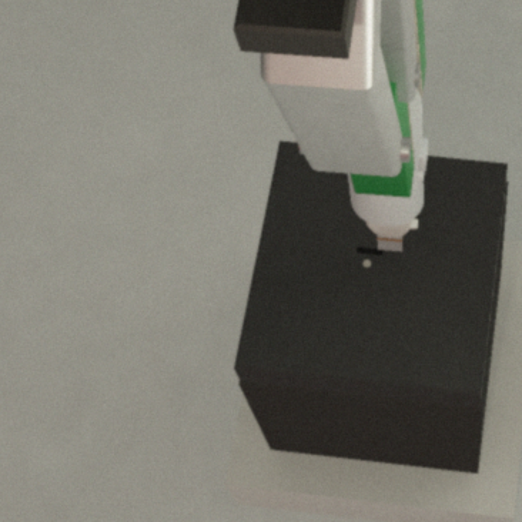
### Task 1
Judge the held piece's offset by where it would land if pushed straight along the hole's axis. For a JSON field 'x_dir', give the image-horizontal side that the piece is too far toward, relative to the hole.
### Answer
right
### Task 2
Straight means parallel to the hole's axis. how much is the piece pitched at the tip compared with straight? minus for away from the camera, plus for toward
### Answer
+4°
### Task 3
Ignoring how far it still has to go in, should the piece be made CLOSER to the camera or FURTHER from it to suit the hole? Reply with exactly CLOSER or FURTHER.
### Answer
FURTHER
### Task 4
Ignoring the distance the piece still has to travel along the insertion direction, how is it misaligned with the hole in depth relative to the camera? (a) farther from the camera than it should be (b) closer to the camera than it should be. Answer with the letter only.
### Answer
b
